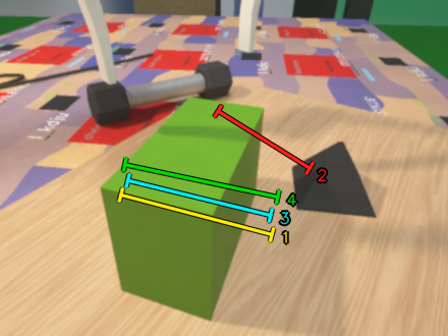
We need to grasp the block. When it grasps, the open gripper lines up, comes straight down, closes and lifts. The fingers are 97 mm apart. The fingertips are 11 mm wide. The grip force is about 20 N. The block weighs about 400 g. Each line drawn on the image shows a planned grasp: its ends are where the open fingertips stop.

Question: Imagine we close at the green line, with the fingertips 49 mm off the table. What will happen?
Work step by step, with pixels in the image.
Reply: Open fingertips: (124, 164) and (277, 197)
Way in: clear.
The fingers overlap it by 26 mm from their tips.
Width at the pads: 53 mm
Once gripped, the pads press on it head-on.
Weight: about 400 g
Center of mass: (198, 191), 3 mm horizontally from the middle of where it's gripped
The pads can hold that.
Answer: It's held firmly, and lifts cleanly.
